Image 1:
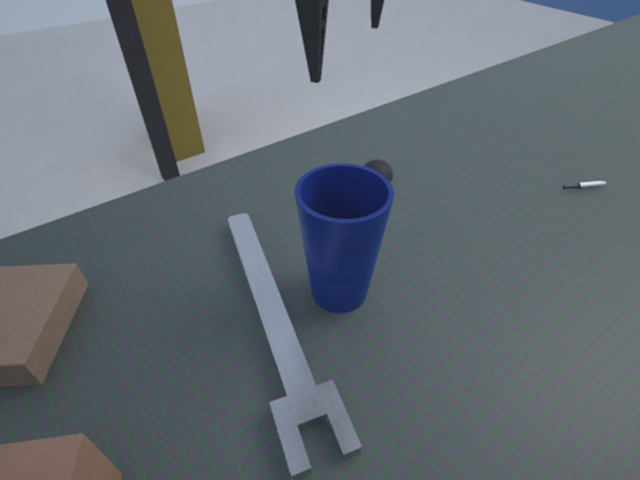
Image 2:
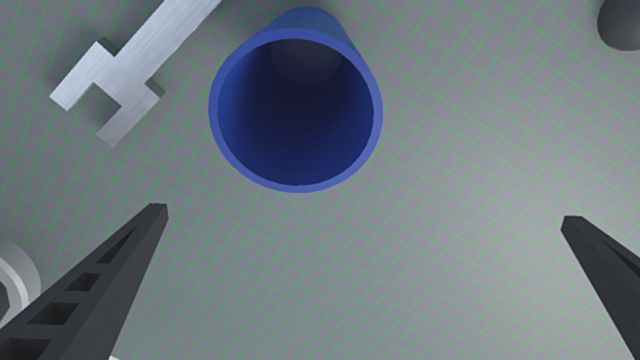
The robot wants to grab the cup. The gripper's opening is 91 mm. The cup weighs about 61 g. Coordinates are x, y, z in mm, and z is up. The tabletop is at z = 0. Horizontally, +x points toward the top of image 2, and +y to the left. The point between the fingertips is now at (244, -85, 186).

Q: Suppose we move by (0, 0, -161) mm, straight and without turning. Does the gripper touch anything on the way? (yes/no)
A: yes

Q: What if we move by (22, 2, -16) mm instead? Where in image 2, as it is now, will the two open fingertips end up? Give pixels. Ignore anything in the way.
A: (163, 95) and (547, 106)

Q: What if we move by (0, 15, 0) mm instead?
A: (103, 210) and (497, 222)

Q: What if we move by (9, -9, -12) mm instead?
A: (212, 155) and (588, 166)

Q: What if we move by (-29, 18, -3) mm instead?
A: (120, 298) and (464, 308)
